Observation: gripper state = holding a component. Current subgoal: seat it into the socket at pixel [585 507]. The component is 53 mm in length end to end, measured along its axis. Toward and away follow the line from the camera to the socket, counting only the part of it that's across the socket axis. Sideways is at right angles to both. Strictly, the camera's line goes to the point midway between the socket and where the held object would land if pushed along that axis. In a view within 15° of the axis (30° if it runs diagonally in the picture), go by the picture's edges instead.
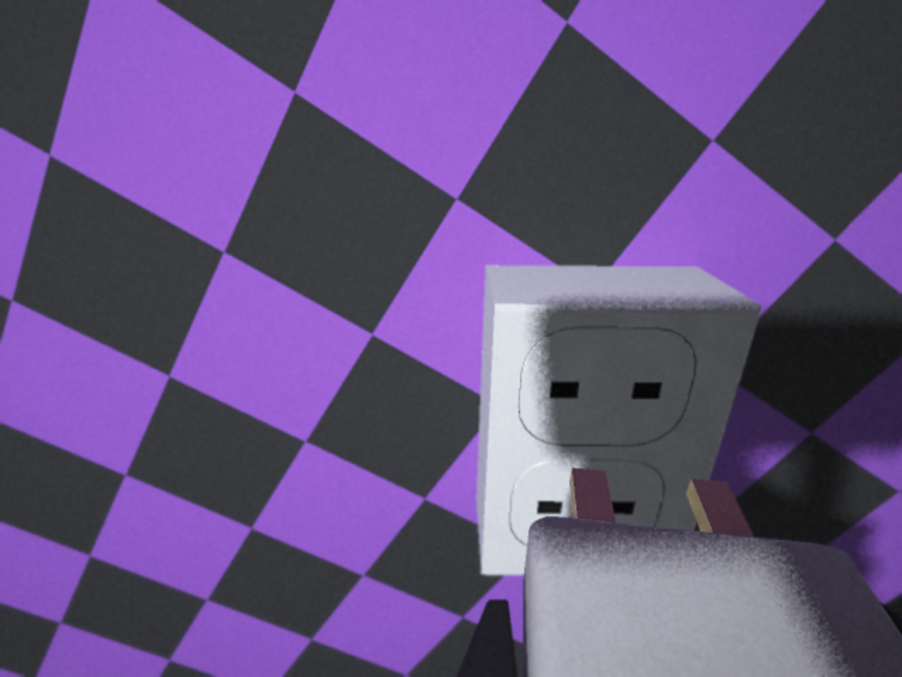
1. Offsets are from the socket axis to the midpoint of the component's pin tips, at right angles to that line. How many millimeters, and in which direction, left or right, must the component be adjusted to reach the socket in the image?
15.2 mm, left

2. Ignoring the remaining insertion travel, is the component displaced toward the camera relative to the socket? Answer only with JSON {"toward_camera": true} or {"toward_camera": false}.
{"toward_camera": true}

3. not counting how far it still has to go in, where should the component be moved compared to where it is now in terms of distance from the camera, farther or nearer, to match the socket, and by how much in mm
farther, 41.4 mm

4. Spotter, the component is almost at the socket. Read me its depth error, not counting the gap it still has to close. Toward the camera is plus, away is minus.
+41.4 mm

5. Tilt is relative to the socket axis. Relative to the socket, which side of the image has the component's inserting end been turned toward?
Right

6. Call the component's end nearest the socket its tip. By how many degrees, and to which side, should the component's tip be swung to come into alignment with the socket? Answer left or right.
9 degrees, left
